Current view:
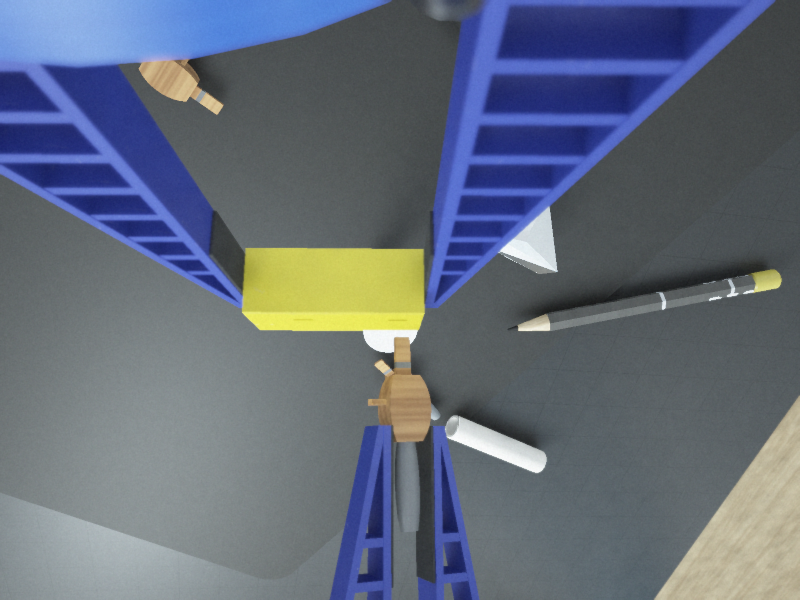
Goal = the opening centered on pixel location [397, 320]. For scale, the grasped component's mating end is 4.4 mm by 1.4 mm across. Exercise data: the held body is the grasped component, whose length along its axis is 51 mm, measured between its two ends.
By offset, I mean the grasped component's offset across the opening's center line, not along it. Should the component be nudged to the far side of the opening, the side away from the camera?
No
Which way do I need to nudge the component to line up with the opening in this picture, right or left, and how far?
Left, 1.0 mm
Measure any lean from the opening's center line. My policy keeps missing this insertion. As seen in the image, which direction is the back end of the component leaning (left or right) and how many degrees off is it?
Right, 2 degrees
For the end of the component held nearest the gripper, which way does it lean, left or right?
right
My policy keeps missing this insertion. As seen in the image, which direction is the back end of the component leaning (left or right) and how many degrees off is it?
Right, 2 degrees
